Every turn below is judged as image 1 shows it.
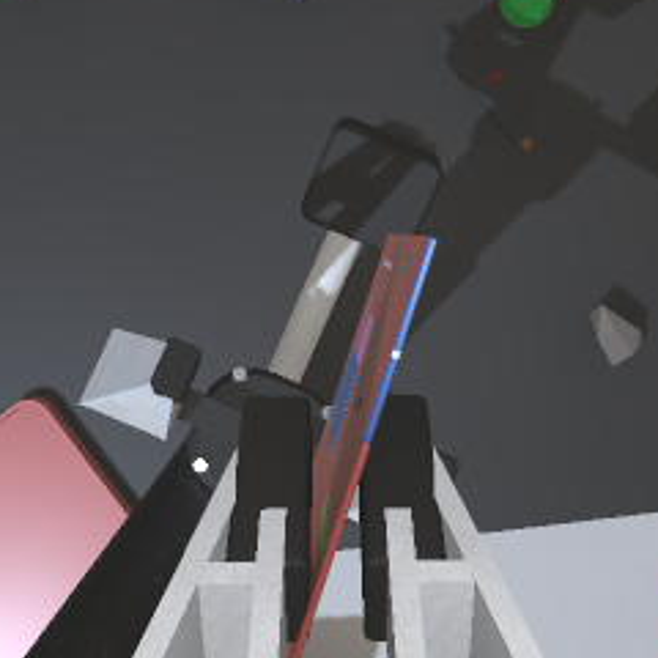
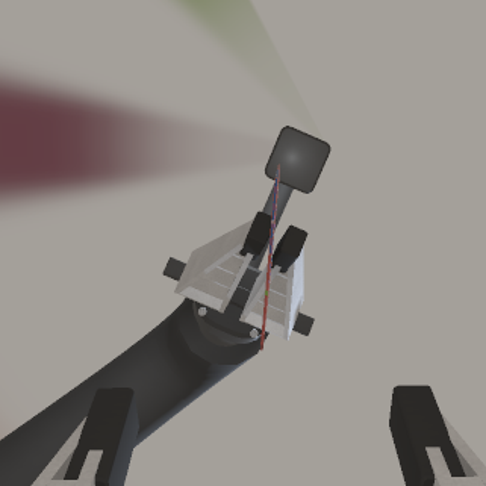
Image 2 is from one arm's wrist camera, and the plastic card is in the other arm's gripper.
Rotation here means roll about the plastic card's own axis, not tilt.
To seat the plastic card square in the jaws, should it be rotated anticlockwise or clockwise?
Anticlockwise
